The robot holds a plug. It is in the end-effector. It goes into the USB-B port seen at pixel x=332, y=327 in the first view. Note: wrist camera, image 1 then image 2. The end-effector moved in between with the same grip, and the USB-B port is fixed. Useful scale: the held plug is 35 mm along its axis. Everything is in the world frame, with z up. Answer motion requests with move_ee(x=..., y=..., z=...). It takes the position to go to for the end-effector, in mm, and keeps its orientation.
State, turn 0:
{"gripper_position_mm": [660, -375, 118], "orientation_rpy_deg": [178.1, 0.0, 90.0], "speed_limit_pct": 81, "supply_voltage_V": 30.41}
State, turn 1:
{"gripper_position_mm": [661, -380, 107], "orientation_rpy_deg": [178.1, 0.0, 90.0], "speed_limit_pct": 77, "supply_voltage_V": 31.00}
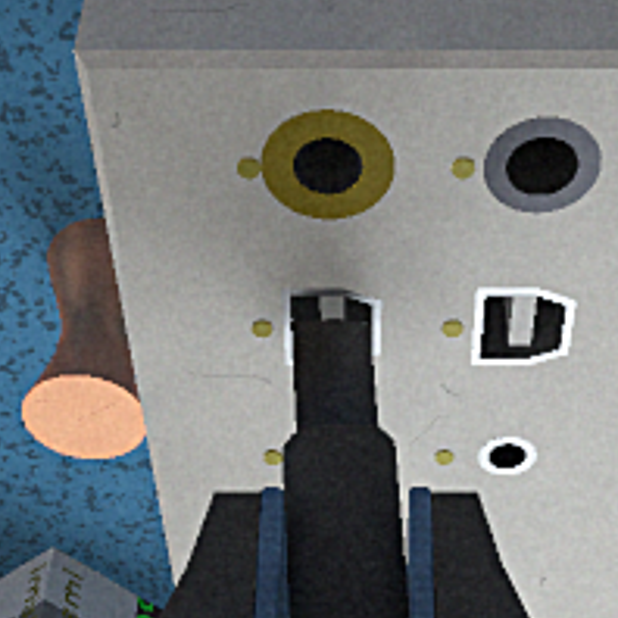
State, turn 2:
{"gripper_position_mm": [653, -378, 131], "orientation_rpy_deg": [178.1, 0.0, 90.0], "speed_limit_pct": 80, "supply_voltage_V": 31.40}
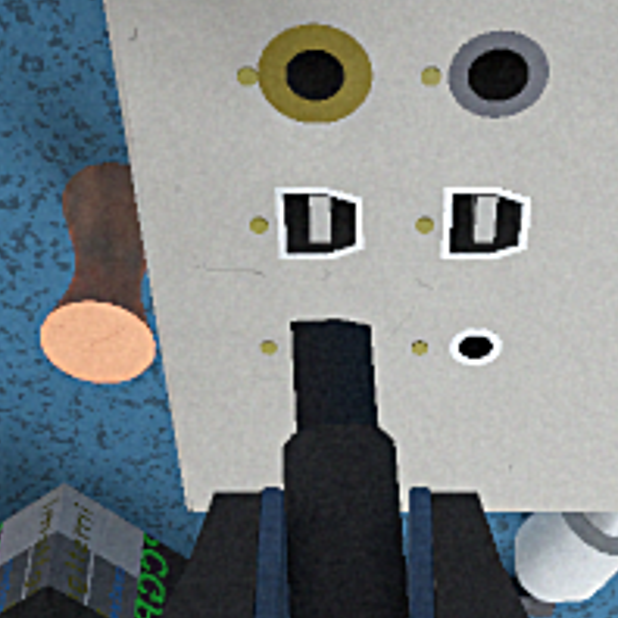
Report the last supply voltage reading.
31.40 V
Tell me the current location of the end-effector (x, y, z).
[653, -378, 131]
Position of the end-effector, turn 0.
[660, -375, 118]
